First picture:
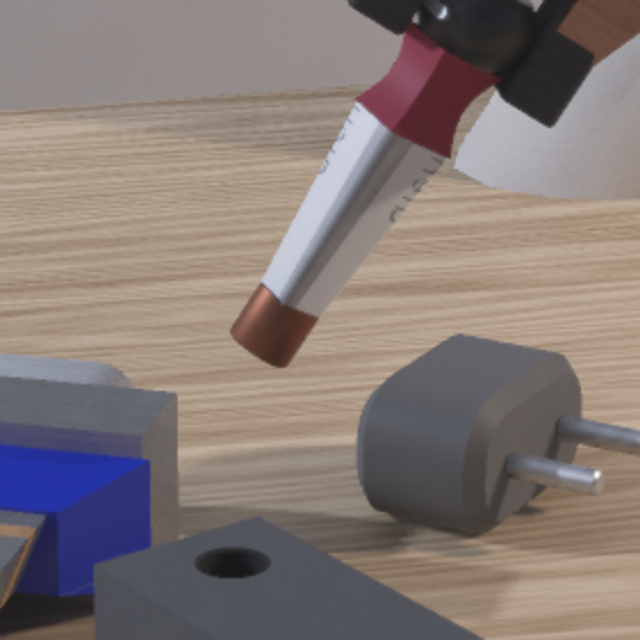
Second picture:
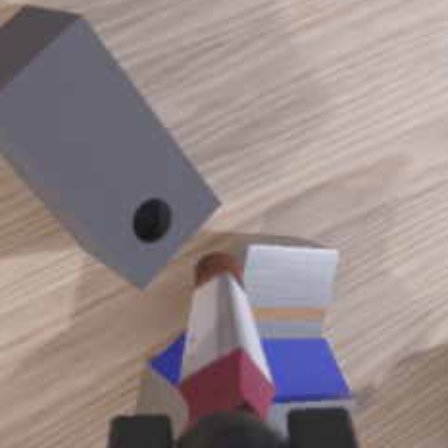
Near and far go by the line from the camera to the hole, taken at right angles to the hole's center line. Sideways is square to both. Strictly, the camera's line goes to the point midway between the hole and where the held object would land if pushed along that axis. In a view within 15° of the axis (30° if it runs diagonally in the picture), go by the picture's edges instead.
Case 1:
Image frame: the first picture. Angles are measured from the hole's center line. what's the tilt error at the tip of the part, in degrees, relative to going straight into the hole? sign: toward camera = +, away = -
+5°
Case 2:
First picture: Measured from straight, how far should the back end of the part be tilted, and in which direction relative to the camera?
5°, toward the camera
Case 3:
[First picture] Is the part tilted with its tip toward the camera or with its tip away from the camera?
It's tilted 5° with its tip toward the camera.
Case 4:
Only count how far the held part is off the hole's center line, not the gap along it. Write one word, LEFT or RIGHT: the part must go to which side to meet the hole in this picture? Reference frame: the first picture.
LEFT
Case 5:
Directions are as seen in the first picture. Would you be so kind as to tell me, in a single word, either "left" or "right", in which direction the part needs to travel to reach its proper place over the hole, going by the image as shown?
left
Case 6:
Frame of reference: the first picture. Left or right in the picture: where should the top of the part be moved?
Left
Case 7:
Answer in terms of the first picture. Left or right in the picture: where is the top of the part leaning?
Right
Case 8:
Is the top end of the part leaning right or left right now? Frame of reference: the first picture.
Right
